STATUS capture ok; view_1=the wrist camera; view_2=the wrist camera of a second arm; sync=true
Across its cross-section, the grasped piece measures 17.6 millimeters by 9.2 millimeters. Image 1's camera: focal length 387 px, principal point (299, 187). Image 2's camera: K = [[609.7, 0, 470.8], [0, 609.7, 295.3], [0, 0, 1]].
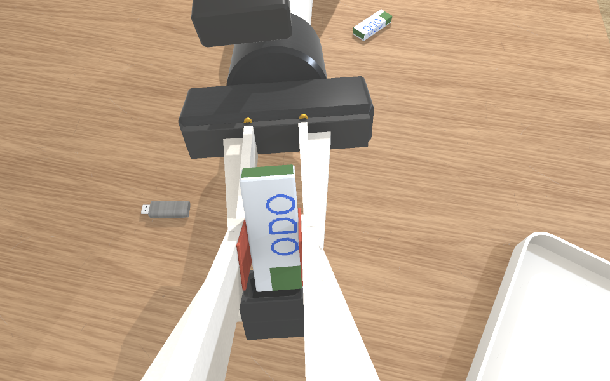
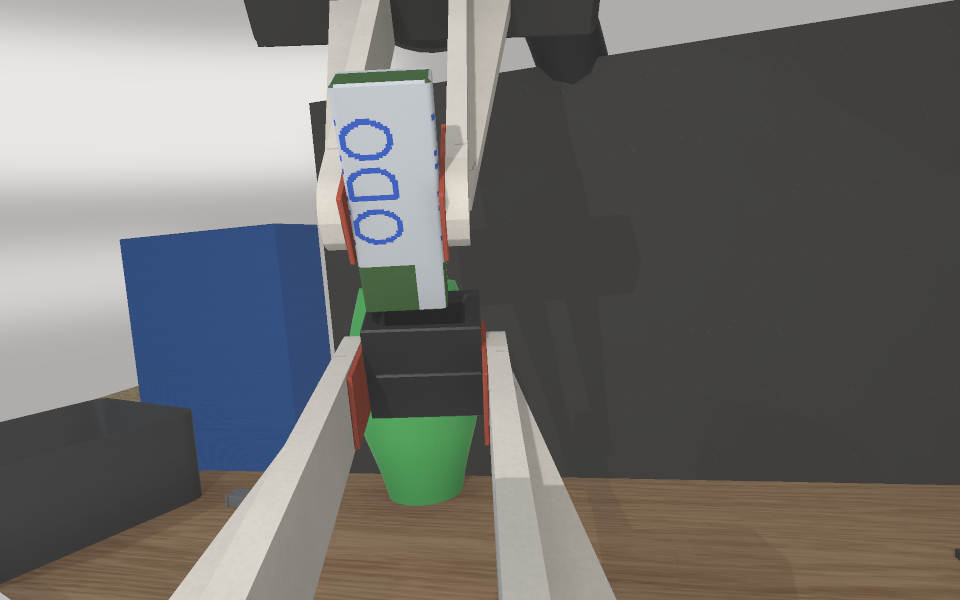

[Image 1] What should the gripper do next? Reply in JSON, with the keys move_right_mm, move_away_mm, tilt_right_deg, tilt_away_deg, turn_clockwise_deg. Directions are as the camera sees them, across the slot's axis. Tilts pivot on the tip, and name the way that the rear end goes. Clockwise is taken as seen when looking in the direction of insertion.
{"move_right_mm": -2.9, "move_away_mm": 1.6, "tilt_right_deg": -1, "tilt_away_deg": -5, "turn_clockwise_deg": 1}
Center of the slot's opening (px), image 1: (272, 283)
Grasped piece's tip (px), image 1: (279, 282)
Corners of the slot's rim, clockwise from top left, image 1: (249, 275), (295, 272), (296, 292), (247, 295)
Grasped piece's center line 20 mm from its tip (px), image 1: (275, 240)
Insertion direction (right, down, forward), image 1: [0.06, 0.81, 0.58]
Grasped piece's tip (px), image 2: (408, 299)
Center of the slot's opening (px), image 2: (422, 309)
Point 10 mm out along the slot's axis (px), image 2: (419, 268)
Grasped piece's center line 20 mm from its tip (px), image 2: (398, 217)
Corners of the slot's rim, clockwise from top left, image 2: (383, 299), (464, 296), (464, 319), (377, 322)
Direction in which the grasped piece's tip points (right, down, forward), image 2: [0.04, 0.82, 0.57]
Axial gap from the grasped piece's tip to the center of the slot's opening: 2 mm
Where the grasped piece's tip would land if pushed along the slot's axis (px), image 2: (408, 306)
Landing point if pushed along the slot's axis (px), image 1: (280, 285)

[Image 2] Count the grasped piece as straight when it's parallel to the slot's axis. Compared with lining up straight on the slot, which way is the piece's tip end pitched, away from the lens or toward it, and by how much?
Away from the lens, 5°
